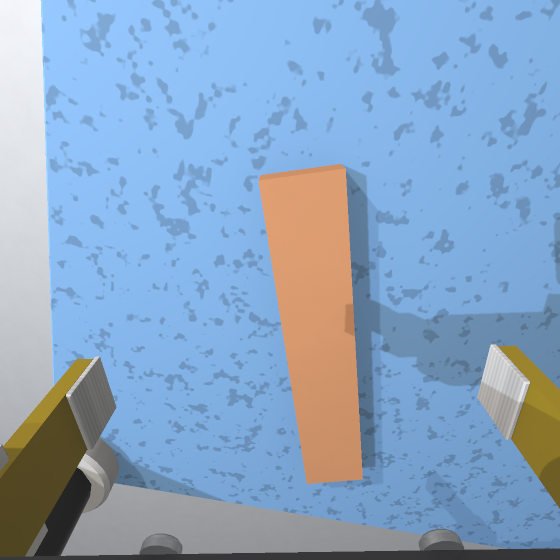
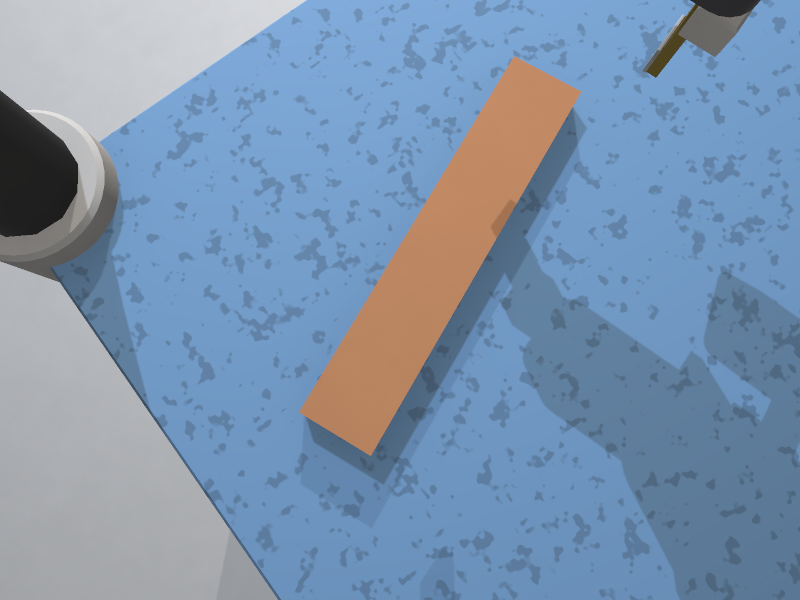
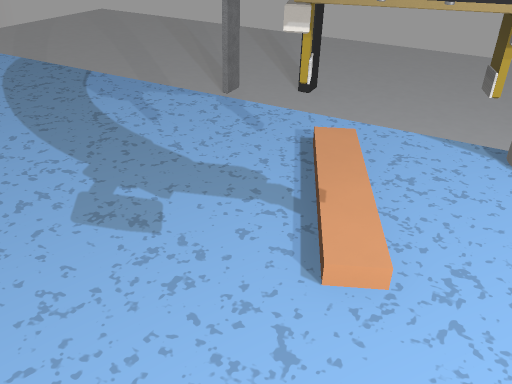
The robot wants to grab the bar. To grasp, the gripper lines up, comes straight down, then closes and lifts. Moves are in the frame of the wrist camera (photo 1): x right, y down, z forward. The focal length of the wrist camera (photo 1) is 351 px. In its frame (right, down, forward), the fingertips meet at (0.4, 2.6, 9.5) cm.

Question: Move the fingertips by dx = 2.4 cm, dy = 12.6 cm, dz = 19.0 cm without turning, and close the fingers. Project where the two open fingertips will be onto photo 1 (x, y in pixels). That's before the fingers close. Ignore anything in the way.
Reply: (251, 468) and (376, 466)

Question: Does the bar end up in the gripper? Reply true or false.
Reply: true
